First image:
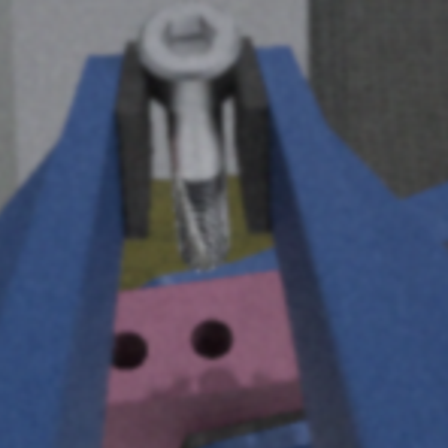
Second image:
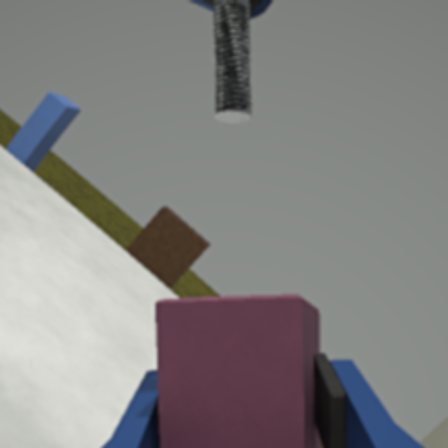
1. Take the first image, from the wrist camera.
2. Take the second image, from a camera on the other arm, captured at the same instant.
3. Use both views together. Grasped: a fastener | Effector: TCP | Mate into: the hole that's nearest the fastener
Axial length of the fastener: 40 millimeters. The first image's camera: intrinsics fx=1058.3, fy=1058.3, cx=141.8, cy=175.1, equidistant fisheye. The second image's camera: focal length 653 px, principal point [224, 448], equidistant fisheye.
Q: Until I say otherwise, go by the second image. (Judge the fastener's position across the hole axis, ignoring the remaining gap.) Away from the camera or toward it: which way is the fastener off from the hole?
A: away

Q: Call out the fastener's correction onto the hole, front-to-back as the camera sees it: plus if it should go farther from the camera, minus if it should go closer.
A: -1.0 mm

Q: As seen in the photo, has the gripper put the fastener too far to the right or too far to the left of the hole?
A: It has put it too far to the left.
